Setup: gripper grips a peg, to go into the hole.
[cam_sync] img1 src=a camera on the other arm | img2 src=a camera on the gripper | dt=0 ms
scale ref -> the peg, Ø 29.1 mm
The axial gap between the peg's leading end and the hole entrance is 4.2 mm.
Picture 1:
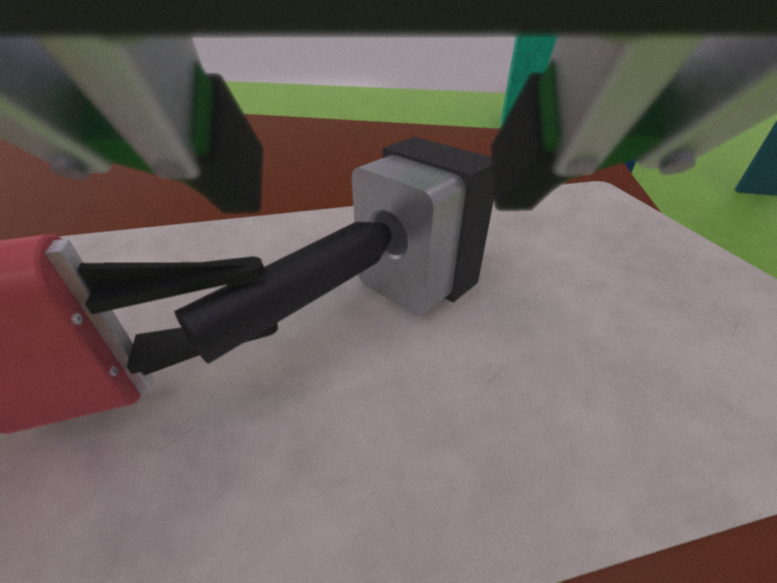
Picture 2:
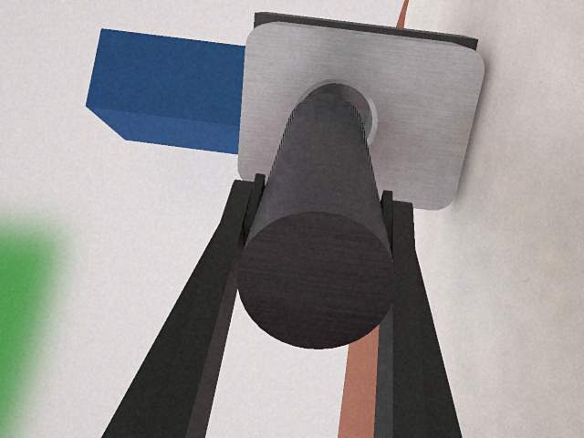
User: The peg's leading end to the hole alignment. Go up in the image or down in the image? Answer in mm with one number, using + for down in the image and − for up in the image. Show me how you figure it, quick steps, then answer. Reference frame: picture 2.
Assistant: Leading end at (325, 121), hole at (334, 122)
Gap along the axis ≈ 4.2 mm
Pushed straight in, it lands at (325, 119)
Its miss has a component of 2.4 px up in the image
Scale that way ≈ 2.42 px/mm
Offset = 2.4 / 2.42 = 1.0 mm
Answer: 1.0
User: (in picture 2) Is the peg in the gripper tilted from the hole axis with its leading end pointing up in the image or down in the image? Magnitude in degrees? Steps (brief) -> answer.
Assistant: Leading end at (325, 121)
50 mm back along its center line: (323, 158)
If it were straight, that would be at (319, 154)
The difference has a component of 4.5 px down in the image
At about 3.07 px/mm, that's 4.5 / 3.07 = 1.5 mm
Its rear end leans asin(1.5 / 50) = 2° that way, so its leading end points up in the image
Answer: Up, 2°
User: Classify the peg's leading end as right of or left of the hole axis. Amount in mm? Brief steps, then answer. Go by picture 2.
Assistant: Leading end at (325, 121), hole at (334, 122)
Gap along the axis ≈ 4.2 mm
Pushed straight in, it lands at (325, 119)
Its miss has a component of 8.9 px left
Scale that way ≈ 2.43 px/mm
Offset = 8.9 / 2.43 = 3.7 mm
Answer: Left, 3.7 mm
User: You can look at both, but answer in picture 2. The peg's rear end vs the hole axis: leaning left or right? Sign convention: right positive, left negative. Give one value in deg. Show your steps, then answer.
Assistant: Leading end at (325, 121)
50 mm back along its center line: (323, 158)
If it were straight, that would be at (319, 154)
The difference has a component of 3.7 px right
At about 3.16 px/mm, that's 3.7 / 3.16 = 1.2 mm
Its rear end leans asin(1.2 / 50) = 1° that way, so its leading end points left
Answer: 1
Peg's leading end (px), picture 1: (384, 232)
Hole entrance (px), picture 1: (388, 235)
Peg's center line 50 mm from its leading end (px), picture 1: (323, 265)
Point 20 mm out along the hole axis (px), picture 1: (366, 246)
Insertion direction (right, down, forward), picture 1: [0.68, -0.46, 0.57]
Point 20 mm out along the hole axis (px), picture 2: (333, 133)
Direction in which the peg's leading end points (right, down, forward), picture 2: [0.06, -0.40, 0.91]
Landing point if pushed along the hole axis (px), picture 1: (388, 230)
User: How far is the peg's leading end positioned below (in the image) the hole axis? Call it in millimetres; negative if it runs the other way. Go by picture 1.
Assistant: -2.5
